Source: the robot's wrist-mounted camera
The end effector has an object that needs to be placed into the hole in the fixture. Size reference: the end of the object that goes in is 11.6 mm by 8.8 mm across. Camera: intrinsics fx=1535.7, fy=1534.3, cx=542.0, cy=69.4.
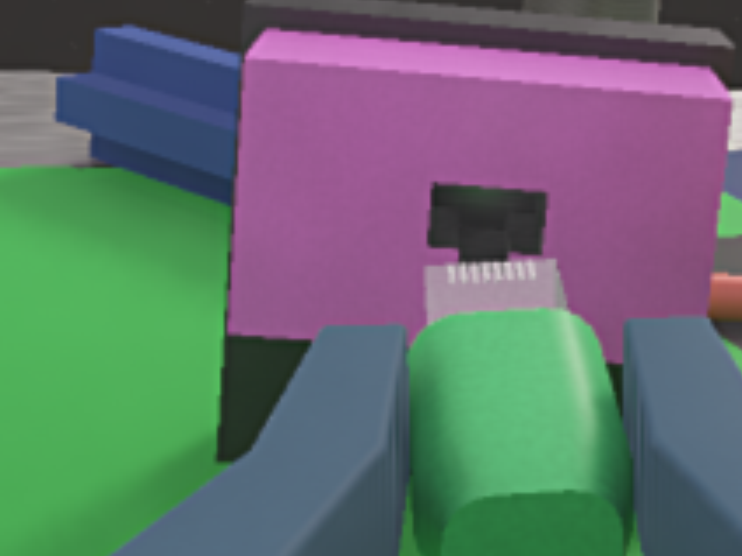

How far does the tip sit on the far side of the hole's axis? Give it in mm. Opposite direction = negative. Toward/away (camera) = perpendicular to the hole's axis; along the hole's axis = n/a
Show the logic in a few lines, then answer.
Tip at [490, 295], hole at [487, 219]
Gap along the axis ≈ 19.4 mm
Pushed straight in, it lands at [488, 230]
Its miss has a component of 11.1 px away from the camera
Scale that way ≈ 9.44 px/mm
Offset = 11.1 / 9.44 = 1.2 mm
Final answer: +1.2

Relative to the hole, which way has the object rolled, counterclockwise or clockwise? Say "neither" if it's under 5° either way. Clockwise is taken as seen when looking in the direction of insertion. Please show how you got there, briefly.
Across its tip, its midline runs from [425, 298] to [555, 291]
Matched to the hole, that would run from [425, 291] to [554, 298]
So it's rolled about 7° counterclockwise
Final answer: counterclockwise

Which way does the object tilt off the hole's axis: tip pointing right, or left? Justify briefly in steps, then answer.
Tip at [490, 295]
30 mm back along its center line: [521, 481]
If it were straight, that would be at [495, 439]
The difference has a component of 23.9 px right
At about 14.18 px/mm, that's 23.9 / 14.18 = 1.7 mm
Its rear end leans asin(1.7 / 30) = 3° that way, so its tip points left
Final answer: left

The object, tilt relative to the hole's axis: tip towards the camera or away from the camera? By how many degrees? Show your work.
If it were straight, the object would be seen about 20° from end-on
It's seen about 26° from end-on
Its rear end leans 26 - 20 = 6° away from the camera, so its tip points towards the camera
Final answer: towards, 6°

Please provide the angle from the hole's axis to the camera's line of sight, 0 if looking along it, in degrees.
17°

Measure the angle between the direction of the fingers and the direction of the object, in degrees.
7°

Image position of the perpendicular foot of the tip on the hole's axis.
[489, 282]
